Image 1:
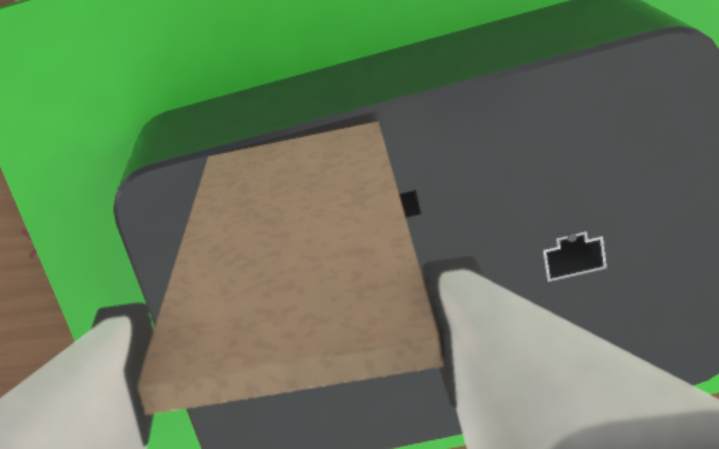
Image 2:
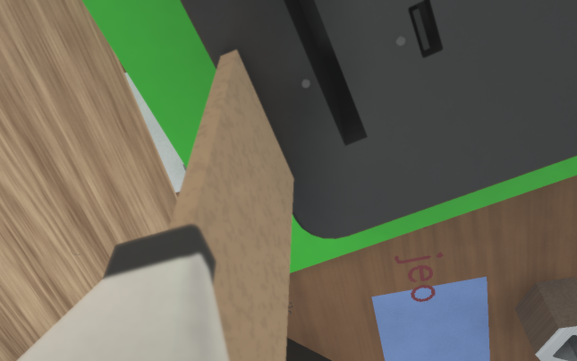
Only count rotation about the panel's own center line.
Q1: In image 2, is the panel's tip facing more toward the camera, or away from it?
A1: Away

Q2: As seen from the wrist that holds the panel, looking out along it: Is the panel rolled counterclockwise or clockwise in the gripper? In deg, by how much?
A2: 3° counterclockwise
